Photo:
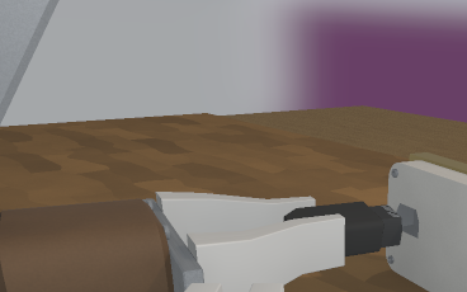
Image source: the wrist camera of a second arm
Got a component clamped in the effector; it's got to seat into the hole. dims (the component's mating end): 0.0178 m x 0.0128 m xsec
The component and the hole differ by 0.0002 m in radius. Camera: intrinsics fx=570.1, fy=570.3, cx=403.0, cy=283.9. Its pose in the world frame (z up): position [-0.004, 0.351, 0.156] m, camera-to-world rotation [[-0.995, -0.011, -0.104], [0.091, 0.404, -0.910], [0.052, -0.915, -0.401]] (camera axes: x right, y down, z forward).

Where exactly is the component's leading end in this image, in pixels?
[392, 223]
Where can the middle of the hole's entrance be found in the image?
[407, 219]
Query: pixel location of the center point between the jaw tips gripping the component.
[326, 229]
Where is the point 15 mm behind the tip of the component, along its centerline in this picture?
[363, 227]
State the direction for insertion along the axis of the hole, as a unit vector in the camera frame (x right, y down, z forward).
[0.80, -0.20, 0.56]
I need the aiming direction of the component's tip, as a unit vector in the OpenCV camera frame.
[0.86, -0.16, 0.49]
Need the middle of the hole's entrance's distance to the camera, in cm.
27.0 cm
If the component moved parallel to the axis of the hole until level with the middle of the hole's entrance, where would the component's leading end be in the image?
[411, 220]
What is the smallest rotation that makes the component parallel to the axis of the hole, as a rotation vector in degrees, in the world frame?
[0, 0, 6]
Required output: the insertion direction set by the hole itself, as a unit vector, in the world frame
[-0.85, -0.52, 0.00]
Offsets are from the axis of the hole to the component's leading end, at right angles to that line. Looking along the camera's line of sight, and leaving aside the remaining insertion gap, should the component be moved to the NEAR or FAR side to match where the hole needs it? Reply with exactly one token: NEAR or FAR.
FAR
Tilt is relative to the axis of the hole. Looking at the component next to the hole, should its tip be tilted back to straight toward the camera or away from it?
Its tip should be tilted back away from the camera.
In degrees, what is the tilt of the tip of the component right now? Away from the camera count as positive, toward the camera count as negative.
-5°
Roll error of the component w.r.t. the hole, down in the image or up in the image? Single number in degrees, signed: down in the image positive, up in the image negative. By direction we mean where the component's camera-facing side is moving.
11
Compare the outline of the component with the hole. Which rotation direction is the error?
Clockwise
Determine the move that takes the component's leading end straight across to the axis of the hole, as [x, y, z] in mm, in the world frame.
[1.8, -3.0, -0.9]
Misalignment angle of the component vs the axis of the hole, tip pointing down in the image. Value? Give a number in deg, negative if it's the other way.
2
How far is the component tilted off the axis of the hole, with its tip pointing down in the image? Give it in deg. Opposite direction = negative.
2
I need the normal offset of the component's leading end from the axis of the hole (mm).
3.7
